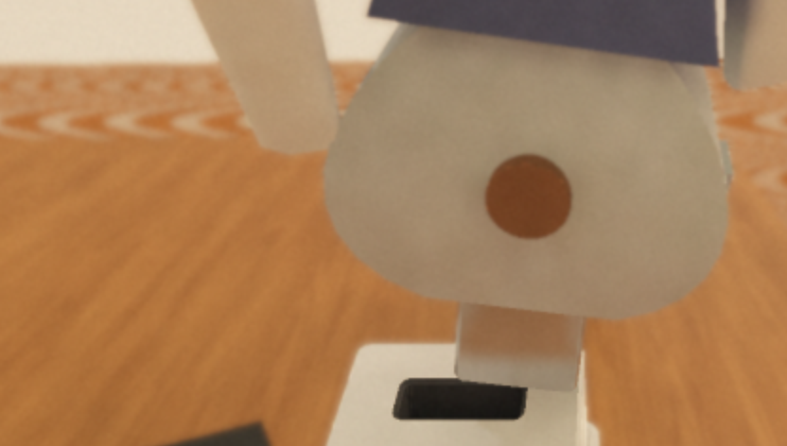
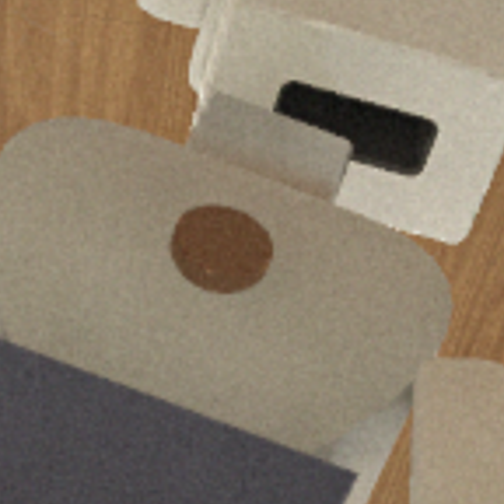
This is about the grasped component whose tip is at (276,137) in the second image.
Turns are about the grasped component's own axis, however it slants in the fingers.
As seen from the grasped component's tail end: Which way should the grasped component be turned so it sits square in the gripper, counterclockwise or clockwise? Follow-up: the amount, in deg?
18 degrees counterclockwise
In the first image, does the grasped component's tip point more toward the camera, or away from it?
Away
